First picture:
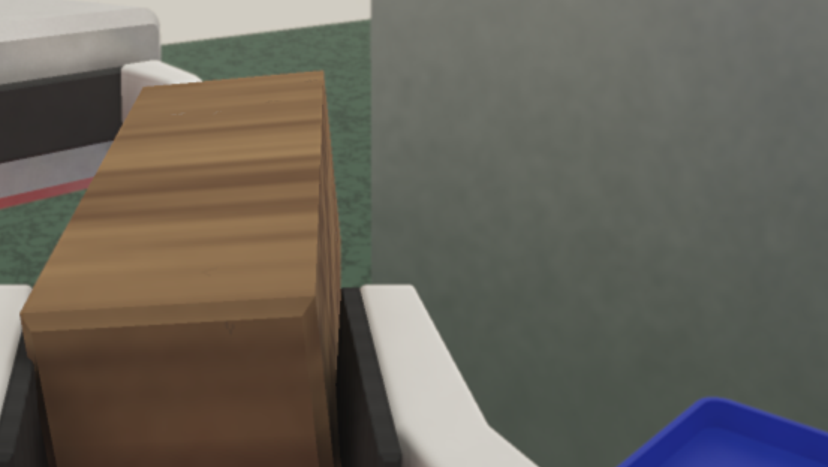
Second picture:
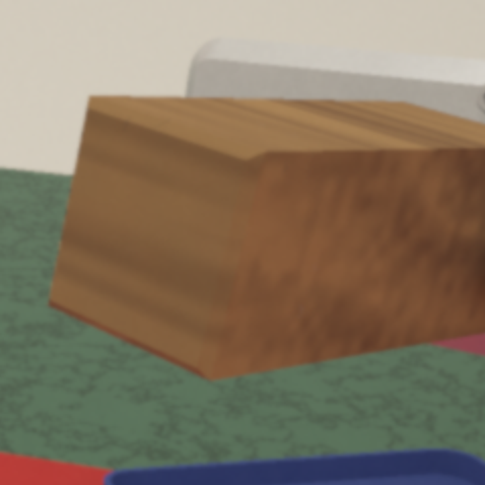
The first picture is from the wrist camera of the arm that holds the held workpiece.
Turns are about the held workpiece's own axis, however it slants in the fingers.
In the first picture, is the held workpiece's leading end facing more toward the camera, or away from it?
Away
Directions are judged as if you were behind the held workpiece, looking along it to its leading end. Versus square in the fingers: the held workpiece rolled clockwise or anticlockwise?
Anticlockwise
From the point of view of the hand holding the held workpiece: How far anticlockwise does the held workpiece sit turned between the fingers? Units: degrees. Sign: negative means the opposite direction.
7
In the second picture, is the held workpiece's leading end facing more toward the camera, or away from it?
Toward
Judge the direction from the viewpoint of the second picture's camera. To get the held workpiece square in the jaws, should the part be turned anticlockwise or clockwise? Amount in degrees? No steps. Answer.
Anticlockwise, 7 deg
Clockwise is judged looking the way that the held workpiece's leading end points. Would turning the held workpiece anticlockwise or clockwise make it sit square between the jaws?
Clockwise
